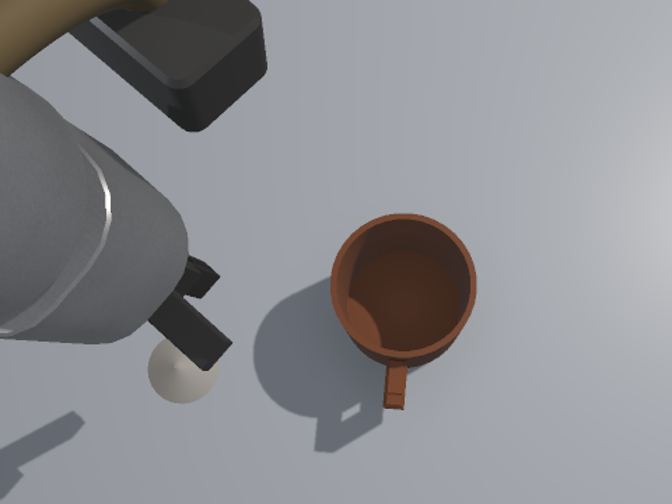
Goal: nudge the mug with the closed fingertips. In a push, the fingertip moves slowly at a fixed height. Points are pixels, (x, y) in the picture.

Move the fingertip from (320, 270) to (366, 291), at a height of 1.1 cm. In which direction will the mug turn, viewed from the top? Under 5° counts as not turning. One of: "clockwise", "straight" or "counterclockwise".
straight
